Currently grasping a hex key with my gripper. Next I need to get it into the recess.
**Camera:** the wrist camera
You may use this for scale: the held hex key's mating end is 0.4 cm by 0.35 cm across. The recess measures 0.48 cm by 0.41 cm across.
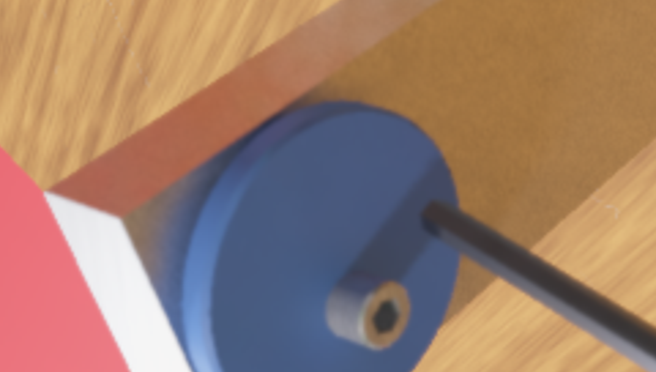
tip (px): (433, 214)
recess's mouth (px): (386, 316)
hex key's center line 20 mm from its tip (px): (545, 283)
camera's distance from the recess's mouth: 18.4 cm
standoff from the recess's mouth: 9.9 mm
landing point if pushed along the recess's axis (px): (369, 194)
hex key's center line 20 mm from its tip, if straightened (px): (575, 259)
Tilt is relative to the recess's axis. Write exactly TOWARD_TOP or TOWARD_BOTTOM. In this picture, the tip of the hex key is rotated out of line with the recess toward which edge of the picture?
TOWARD_TOP
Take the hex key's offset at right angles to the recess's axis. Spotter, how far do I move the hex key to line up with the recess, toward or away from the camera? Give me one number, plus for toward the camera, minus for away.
-9.4 mm
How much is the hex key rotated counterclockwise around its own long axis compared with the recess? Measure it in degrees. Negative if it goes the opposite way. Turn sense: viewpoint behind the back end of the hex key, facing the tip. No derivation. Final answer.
-5
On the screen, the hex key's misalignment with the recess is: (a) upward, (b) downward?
(a) upward
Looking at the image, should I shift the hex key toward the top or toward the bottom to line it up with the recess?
Shift it toward the bottom of the image.
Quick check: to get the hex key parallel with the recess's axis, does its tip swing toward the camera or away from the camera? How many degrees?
8 degrees toward
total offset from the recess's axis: 15.7 mm
